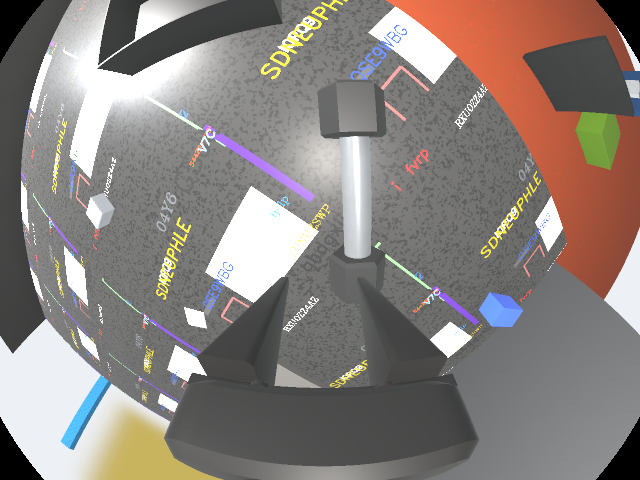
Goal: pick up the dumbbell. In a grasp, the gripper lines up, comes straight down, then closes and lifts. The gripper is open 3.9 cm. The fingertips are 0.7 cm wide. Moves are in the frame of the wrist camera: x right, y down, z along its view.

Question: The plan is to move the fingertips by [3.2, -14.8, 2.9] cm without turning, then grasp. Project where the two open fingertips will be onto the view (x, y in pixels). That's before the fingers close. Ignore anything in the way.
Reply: [337, 88] and [383, 91]

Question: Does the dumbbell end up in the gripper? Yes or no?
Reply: No

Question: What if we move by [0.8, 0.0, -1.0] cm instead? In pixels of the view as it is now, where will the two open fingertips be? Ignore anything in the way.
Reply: [301, 284] and [374, 284]
